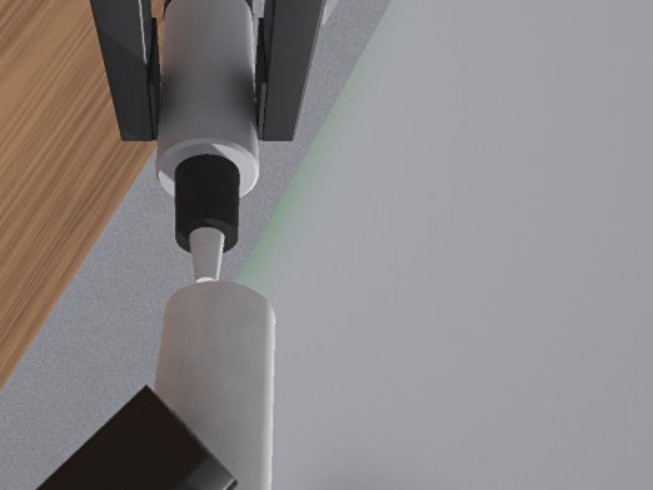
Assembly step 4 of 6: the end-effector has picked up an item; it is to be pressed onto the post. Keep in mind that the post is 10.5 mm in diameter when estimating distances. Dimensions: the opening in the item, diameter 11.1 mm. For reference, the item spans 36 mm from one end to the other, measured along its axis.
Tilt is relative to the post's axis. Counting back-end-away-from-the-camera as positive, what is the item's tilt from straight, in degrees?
-6.9 degrees
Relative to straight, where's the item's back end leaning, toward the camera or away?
It's leaning toward the camera.
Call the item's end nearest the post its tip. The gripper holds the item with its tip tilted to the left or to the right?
The tip is tilted to the right.
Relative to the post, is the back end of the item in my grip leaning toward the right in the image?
No
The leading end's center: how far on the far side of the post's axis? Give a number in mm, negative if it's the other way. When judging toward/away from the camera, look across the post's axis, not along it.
-6.1
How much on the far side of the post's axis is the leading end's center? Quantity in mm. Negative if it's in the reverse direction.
-6.1
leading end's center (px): (219, 315)
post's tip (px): (206, 283)
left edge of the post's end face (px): (195, 283)
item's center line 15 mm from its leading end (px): (211, 416)
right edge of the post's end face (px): (217, 283)
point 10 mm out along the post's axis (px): (206, 346)
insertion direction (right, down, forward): [0.00, -0.72, 0.69]
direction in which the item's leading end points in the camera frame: [0.08, -0.63, 0.77]
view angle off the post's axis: 57.0°
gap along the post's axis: 8.9 mm
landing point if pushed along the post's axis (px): (219, 259)
